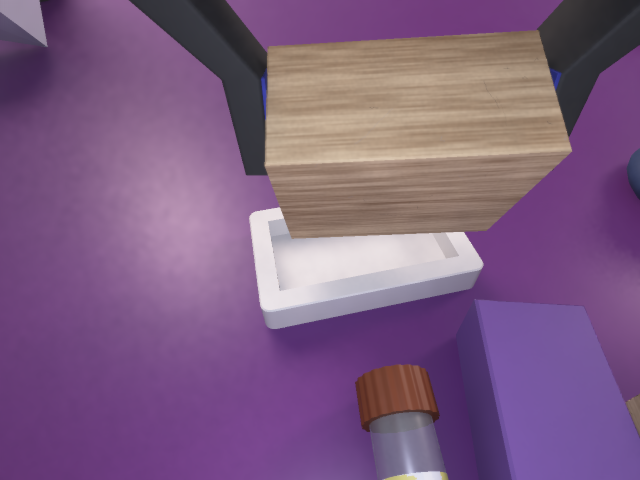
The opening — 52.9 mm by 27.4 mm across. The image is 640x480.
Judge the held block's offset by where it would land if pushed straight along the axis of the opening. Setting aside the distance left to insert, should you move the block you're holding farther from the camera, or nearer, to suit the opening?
Nearer

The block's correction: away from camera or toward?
Toward the camera.

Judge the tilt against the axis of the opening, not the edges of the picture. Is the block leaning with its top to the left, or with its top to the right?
Top to the right

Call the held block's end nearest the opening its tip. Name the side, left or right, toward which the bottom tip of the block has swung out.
left

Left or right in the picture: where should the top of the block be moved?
Left

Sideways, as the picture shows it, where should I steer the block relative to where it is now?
Further left

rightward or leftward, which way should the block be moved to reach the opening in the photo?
leftward

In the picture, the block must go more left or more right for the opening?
More left

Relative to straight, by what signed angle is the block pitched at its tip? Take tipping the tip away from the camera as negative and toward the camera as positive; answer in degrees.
-22°

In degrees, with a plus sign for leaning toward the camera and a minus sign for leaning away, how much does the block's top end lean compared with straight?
+22°

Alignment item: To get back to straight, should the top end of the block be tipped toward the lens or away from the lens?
The top end should be tipped 22° away from the lens.

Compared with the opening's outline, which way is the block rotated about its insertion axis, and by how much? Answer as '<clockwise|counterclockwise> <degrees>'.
clockwise 12

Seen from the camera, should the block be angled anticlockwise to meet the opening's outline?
Yes

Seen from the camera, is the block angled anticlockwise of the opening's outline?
No
